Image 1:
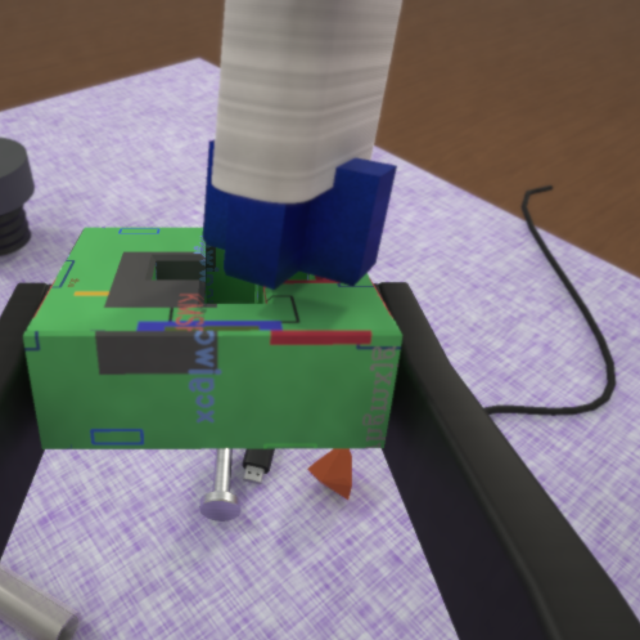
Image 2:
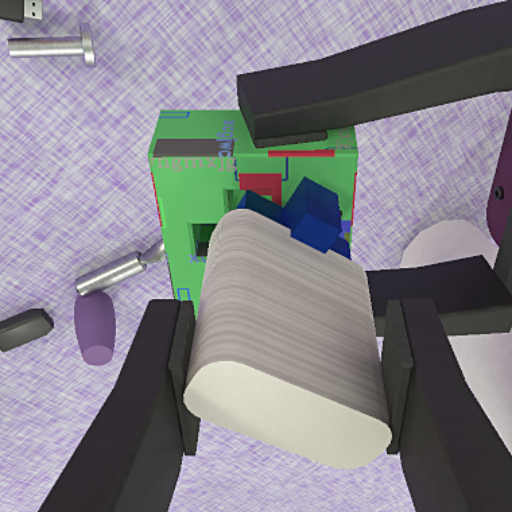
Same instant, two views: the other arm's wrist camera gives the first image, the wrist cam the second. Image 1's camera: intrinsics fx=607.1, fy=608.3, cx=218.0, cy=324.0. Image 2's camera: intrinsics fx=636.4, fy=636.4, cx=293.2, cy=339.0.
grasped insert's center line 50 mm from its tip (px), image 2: (290, 367)

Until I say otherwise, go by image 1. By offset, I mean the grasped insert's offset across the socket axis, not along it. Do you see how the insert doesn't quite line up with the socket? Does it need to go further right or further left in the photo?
It needs to go further left.

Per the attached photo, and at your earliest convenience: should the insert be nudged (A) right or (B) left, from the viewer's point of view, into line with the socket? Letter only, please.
B
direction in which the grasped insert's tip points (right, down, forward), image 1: [-0.08, 0.88, 0.47]
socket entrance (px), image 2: (251, 242)
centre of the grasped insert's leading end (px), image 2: (290, 228)
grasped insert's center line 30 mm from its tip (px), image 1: (312, 72)

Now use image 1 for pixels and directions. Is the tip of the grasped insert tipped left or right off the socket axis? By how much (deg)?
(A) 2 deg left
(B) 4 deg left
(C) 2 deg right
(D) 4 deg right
B

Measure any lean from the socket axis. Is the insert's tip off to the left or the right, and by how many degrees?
The left, 4°

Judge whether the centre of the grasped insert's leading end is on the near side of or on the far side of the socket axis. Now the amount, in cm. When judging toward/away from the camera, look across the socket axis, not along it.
near side, 0.95 cm

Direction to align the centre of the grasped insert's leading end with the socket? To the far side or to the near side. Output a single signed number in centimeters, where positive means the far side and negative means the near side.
0.95

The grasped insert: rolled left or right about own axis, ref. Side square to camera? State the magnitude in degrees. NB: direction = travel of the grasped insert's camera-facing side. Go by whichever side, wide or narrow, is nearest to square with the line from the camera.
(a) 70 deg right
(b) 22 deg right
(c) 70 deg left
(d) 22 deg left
d
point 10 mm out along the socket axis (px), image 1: (234, 216)
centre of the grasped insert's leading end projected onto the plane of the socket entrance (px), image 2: (290, 214)
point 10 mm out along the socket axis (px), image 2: (250, 266)
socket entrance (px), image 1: (233, 266)
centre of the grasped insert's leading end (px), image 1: (286, 257)

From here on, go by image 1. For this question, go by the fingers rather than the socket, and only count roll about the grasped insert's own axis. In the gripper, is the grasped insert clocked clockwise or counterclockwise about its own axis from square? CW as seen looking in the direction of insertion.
clockwise

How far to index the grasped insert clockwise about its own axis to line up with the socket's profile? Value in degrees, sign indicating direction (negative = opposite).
-31

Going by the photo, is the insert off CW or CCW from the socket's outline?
It's off 31° CW.
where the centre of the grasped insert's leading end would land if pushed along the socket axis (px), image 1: (284, 288)
